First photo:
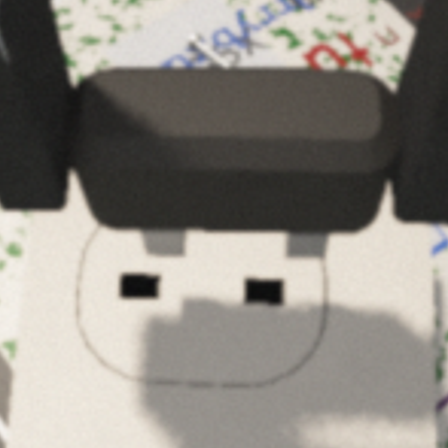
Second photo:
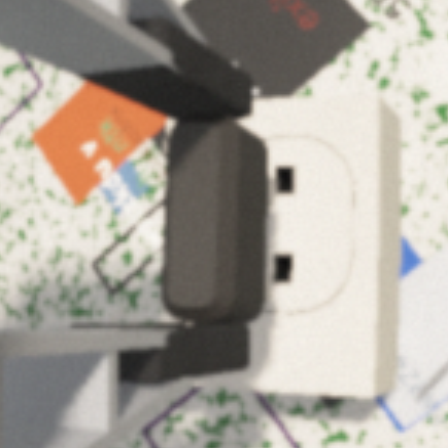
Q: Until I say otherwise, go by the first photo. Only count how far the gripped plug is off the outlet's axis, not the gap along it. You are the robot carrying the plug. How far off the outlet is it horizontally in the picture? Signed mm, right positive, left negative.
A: +5.5 mm
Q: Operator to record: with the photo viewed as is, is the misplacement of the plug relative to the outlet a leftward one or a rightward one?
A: Rightward
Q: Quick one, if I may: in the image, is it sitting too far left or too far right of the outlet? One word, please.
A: right
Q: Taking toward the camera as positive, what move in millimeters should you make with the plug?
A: 1.3 mm
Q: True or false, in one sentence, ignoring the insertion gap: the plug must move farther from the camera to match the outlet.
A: False, it must not move farther from the camera.
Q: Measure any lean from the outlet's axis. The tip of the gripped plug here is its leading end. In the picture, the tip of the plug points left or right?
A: right
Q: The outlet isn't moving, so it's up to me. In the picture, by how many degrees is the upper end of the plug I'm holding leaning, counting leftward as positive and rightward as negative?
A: 2°
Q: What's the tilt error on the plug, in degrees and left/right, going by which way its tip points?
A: 2° right
